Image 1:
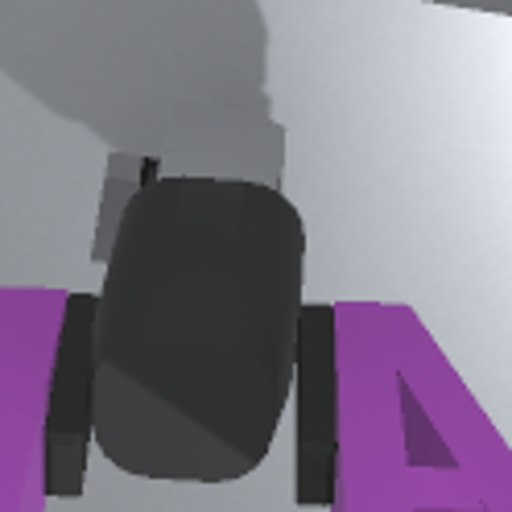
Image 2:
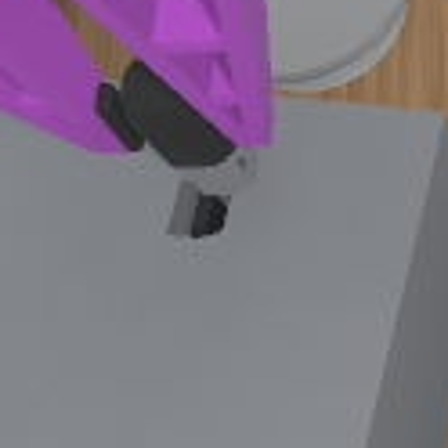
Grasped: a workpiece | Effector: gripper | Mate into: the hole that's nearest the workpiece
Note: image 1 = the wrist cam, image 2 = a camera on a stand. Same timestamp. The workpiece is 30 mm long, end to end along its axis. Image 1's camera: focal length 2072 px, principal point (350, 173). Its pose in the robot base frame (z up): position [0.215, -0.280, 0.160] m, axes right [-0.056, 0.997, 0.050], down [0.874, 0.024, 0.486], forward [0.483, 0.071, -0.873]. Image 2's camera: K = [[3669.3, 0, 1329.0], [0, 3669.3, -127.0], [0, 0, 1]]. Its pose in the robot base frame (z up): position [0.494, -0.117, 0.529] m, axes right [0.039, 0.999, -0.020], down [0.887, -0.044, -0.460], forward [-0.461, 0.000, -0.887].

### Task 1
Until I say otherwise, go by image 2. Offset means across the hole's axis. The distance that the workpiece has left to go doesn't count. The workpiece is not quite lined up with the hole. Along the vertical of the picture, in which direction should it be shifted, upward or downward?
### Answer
Downward

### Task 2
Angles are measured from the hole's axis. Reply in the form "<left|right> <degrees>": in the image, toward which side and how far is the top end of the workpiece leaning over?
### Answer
left 5

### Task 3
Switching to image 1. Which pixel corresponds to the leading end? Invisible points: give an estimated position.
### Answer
(229, 159)

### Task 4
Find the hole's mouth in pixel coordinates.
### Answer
(157, 215)

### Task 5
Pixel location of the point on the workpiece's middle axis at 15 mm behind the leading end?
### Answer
(207, 274)

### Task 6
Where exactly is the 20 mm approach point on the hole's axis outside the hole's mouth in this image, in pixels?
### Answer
(147, 385)

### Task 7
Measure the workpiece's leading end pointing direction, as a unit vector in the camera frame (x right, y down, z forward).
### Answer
[0.03, -0.47, 0.88]

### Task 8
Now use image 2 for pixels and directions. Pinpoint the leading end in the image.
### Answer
(233, 169)

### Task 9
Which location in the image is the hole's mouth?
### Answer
(200, 209)

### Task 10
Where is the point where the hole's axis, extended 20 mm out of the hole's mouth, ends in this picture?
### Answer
(158, 155)

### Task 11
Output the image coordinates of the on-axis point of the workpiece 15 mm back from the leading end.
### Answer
(194, 127)

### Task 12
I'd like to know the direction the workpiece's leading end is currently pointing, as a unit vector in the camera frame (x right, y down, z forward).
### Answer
[0.10, 0.47, 0.88]

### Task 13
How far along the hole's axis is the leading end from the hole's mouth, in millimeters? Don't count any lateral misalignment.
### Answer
1.6 mm

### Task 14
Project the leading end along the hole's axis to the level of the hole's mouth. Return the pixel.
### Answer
(236, 173)

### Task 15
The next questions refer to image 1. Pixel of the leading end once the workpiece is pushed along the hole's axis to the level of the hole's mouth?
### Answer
(229, 147)

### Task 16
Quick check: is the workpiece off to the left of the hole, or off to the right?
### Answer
It's off to the right.

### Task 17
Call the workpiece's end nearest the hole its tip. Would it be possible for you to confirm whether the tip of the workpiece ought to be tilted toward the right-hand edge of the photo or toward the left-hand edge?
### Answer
It ought to be tilted toward the left-hand edge.

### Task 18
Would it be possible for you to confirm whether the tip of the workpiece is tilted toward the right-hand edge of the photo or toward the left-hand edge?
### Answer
It is tilted toward the right-hand edge.
